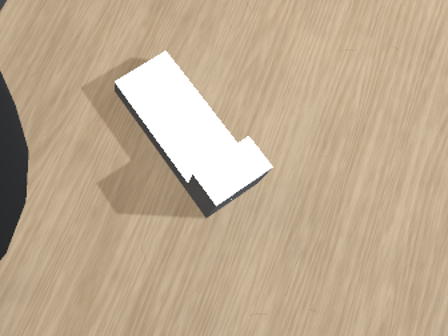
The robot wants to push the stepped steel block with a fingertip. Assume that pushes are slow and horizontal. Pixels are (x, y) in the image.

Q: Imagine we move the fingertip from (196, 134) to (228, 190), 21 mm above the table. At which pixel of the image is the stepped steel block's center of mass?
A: (195, 141)

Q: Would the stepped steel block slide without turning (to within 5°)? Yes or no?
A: Yes
